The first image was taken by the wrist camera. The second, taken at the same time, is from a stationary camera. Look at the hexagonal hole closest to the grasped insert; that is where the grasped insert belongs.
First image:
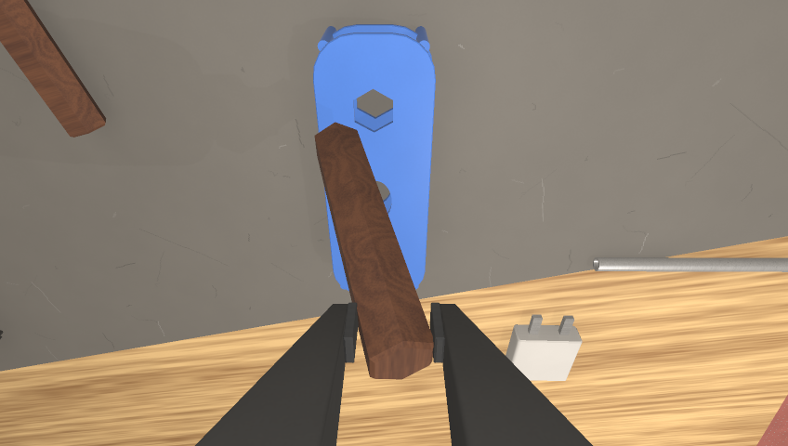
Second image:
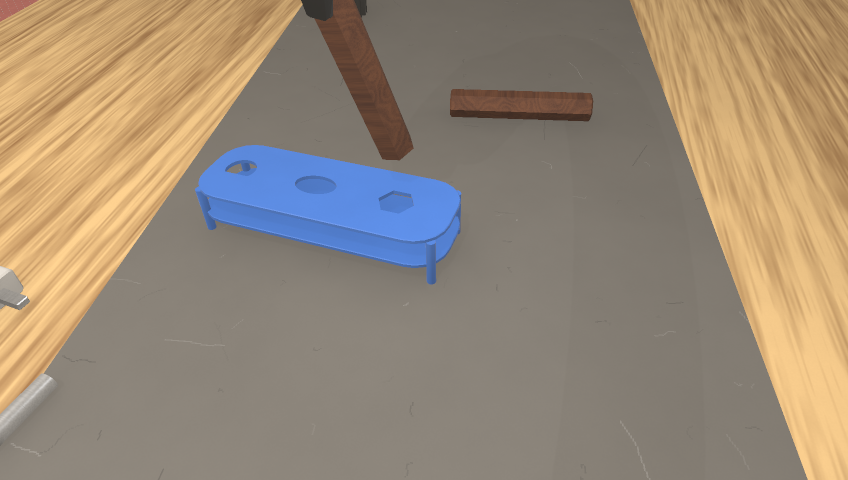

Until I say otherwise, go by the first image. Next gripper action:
Swing the grasped insert's back end 17.0 degrees left and 7.2 degrees towards the camera, pivoting on its tip. Shift the grasped insert 13.2 mm right and 6.9 mm towards the camera. Then slide it straight in.
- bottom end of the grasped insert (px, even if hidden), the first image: [336, 141]
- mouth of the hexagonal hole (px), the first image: [373, 111]
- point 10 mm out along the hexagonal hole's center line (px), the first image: [372, 120]
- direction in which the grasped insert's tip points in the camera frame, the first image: [-0.26, -0.69, 0.67]
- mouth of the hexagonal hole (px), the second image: [396, 201]
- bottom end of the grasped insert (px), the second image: [397, 149]
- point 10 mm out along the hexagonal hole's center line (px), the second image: [395, 186]
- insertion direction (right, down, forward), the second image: [0.02, 0.75, 0.66]
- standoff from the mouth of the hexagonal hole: 22.8 mm
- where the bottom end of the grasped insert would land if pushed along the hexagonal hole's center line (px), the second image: [399, 184]
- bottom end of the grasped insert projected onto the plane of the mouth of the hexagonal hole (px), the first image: [341, 119]
